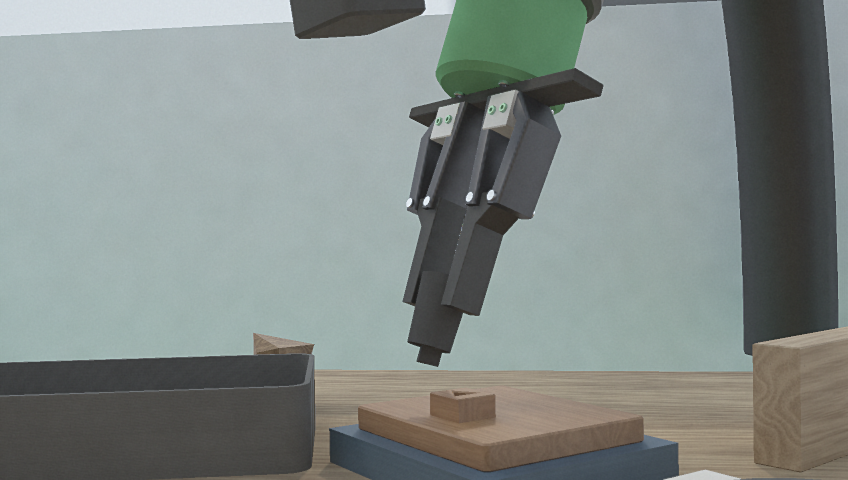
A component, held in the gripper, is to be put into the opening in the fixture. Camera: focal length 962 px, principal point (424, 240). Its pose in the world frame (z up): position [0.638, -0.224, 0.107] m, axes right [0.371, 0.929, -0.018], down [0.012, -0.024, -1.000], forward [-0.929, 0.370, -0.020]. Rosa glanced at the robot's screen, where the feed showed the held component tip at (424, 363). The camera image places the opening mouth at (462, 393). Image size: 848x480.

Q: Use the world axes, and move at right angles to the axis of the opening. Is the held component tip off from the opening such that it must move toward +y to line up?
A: Yes

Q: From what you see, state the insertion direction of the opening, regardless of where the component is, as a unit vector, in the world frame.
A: [0.00, 0.00, -1.00]

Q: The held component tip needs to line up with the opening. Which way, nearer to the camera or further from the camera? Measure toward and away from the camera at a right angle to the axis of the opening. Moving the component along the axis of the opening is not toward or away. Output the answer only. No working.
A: Nearer

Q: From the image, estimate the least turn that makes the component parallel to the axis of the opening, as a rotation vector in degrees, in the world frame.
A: [20, 6, 0]

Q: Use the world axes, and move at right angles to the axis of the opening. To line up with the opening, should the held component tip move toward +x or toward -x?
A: +x

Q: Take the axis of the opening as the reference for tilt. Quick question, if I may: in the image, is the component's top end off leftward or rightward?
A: It is off 16.2° rightward.

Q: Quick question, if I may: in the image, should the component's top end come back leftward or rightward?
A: It should come back 16.2° leftward.

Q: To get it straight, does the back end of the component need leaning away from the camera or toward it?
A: Toward the camera

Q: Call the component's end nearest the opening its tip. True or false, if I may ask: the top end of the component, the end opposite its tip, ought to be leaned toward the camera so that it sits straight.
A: True

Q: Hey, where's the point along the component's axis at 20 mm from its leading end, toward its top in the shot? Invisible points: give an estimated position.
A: (436, 319)

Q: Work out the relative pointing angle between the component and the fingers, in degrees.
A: 0.0°

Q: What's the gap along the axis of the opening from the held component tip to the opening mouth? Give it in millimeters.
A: 9.2 mm

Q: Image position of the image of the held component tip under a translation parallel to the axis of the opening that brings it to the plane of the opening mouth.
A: (424, 383)
